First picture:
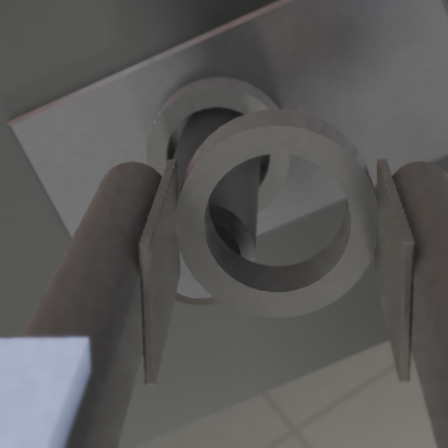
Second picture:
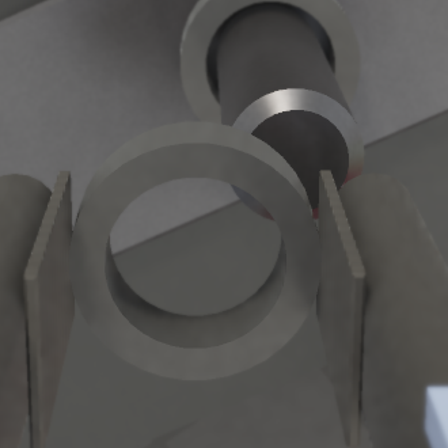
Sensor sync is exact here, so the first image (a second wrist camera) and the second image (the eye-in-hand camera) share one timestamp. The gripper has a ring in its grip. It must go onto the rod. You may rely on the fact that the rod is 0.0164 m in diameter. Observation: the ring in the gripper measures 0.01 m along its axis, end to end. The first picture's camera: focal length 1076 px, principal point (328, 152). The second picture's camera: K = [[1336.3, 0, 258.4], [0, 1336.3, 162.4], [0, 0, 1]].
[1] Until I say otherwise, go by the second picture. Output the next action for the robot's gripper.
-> Move the ring 12.5 mm right and 7.5 mm to the near side. Then slide it straight on.
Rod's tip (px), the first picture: (199, 259)
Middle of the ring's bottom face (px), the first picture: (277, 201)
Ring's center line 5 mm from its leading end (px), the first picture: (277, 213)
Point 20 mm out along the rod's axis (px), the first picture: (188, 317)
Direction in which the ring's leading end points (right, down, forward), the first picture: [-0.05, -0.28, 0.96]
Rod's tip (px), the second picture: (295, 161)
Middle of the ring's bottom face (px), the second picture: (195, 236)
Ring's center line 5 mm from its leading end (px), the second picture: (195, 250)
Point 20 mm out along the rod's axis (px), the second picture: (310, 216)
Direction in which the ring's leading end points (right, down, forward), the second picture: [-0.05, -0.28, 0.96]
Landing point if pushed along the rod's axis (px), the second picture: (195, 235)
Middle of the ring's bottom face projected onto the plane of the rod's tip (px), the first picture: (277, 201)
